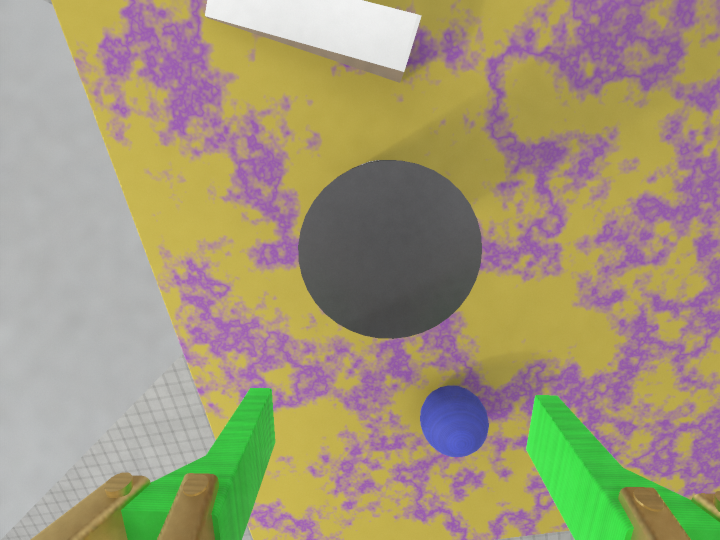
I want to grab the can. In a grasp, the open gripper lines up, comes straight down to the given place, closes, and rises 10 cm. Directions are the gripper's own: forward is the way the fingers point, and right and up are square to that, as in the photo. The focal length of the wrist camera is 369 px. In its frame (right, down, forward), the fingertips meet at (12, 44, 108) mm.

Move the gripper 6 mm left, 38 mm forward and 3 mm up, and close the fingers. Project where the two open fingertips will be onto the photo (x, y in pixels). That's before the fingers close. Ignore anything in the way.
(281, 344) and (474, 349)

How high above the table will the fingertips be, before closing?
108 mm

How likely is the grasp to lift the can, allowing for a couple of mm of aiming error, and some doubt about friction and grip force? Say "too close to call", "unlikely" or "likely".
unlikely

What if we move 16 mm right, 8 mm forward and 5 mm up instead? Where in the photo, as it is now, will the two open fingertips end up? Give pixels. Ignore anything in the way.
(331, 386) and (576, 392)

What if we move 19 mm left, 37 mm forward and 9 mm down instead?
(251, 371) and (439, 375)

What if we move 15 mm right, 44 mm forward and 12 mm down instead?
(336, 371) and (518, 375)

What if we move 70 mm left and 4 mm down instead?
(45, 420) and (291, 427)

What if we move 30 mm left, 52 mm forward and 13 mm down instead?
(237, 360) and (407, 364)

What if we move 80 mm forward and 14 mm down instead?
(314, 335) and (461, 338)

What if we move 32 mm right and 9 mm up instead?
(383, 393) and (650, 400)

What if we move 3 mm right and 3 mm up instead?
(282, 408) and (541, 415)
